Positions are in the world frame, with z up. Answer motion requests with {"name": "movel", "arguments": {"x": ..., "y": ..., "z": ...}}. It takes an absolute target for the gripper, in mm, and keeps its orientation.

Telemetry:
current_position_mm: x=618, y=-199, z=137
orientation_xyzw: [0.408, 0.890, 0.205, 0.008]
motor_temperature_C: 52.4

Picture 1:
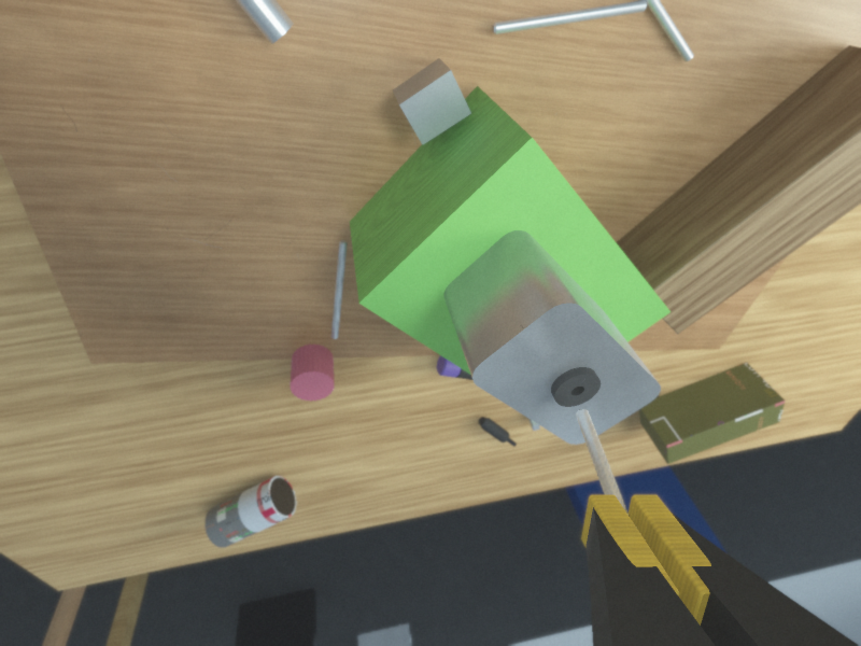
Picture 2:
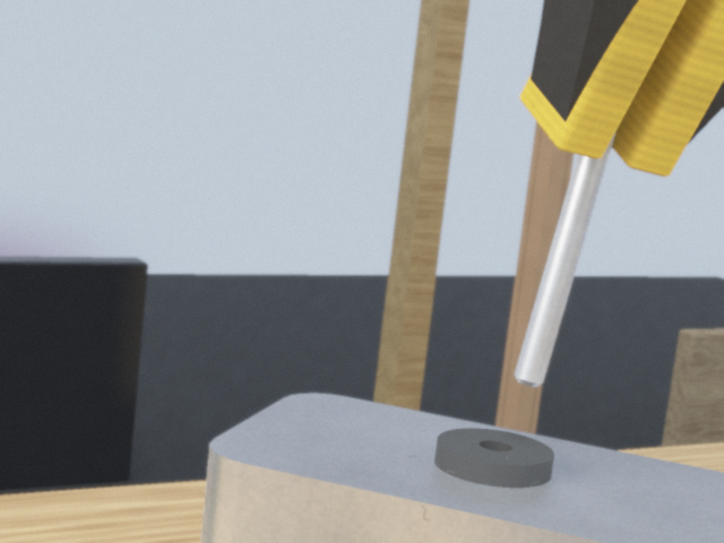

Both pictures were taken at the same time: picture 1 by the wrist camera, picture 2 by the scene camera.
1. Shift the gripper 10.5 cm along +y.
{"name": "movel", "arguments": {"x": 618, "y": -94, "z": 137}}

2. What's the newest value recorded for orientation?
[0.408, 0.890, 0.205, 0.008]
